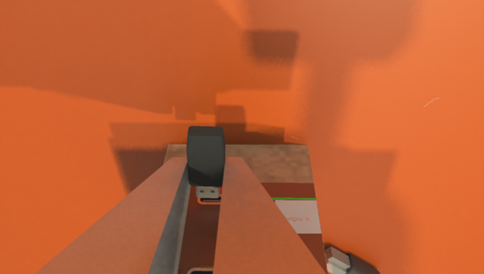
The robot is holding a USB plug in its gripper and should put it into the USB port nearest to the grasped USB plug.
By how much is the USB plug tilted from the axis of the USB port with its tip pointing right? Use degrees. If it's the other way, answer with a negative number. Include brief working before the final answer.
Tip at (207, 195)
20 mm back along its center line: (206, 151)
If it were straight, that would be at (203, 153)
The difference has a component of 3.5 px right
At about 3.21 px/mm, that's 3.5 / 3.21 = 1.1 mm
Its rear end leans asin(1.1 / 20) = 3° that way, so its tip points left
Answer: -3
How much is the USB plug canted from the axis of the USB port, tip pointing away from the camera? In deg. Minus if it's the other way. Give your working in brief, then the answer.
Tip at (207, 195)
20 mm back along its center line: (206, 151)
If it were straight, that would be at (203, 153)
The difference has a component of 2.4 px away from the camera
At about 2.17 px/mm, that's 2.4 / 2.17 = 1.1 mm
Its rear end leans asin(1.1 / 20) = 3° that way, so its tip points towards the camera
Answer: -3
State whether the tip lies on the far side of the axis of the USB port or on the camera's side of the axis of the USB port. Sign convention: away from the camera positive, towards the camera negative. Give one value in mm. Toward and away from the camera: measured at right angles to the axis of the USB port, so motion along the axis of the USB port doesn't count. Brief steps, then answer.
Tip at (207, 195), USB port at (212, 199)
Gap along the axis ≈ 3.3 mm
Pushed straight in, it lands at (208, 201)
Its miss has a component of 2.2 px towards the camera
Scale that way ≈ 2.2 px/mm
Offset = 2.2 / 2.2 = 1.0 mm
Answer: -1.0
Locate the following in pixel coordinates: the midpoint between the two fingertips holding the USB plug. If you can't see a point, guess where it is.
(208, 170)
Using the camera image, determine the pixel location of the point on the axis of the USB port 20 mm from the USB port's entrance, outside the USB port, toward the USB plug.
(207, 158)
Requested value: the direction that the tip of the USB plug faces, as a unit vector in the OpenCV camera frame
[-0.03, 0.79, 0.61]
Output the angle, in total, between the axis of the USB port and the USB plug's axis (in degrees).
4 degrees
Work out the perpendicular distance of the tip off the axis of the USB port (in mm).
1.7 mm
